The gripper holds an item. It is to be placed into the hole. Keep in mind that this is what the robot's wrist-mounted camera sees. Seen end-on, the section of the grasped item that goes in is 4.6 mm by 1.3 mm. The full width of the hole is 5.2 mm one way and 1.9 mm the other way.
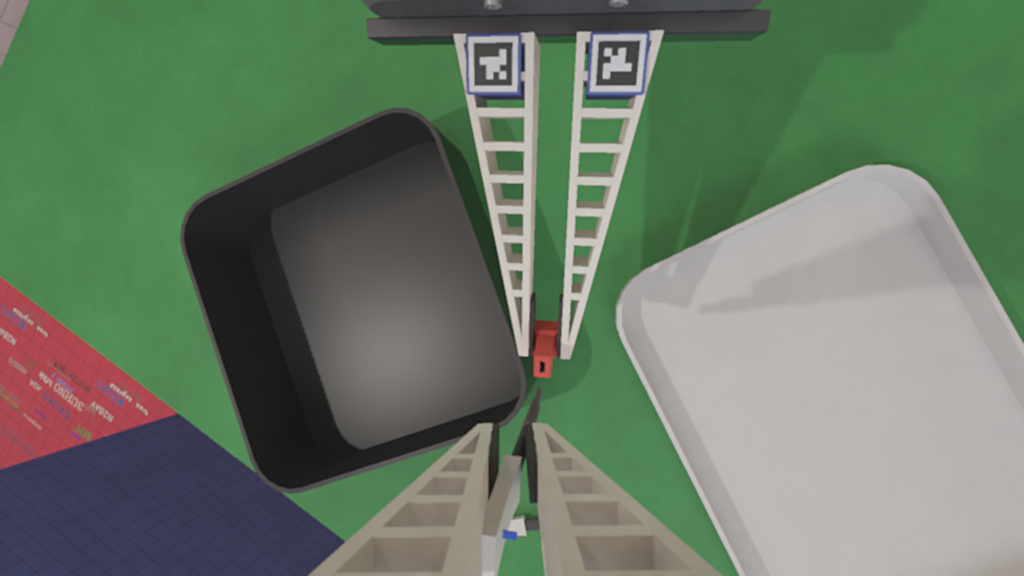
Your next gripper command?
Swing the item's back end 4° right and 20° to the far side, pivoting on its leading end. Move the item 3.2 mm to the near side. Then slide it straight in.
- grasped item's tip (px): [539, 393]
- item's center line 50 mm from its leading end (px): [516, 462]
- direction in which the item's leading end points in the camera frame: [0.17, -0.10, 0.98]
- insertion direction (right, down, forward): [0.14, -0.44, 0.89]
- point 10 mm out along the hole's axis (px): [540, 384]
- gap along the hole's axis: 11.0 mm
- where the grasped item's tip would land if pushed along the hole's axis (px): [542, 374]
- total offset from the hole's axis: 3.2 mm
